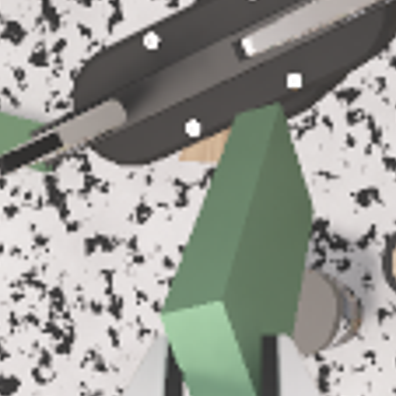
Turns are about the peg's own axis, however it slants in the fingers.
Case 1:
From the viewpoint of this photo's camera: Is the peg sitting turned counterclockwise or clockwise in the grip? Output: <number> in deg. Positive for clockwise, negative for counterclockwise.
-17.9

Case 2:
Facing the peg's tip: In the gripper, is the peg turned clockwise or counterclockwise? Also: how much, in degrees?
clockwise, 17.9 degrees

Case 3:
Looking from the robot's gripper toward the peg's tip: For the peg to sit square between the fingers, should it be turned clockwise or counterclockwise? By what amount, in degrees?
clockwise, 17.9 degrees

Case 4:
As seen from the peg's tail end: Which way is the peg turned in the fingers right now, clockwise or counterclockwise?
counterclockwise
